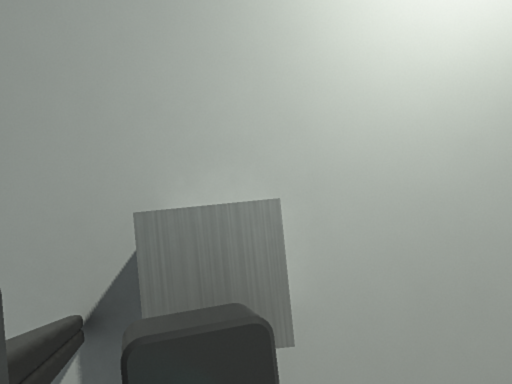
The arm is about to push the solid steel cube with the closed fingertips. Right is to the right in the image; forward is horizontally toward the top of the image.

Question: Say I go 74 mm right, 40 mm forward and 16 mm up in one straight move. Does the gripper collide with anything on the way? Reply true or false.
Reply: true
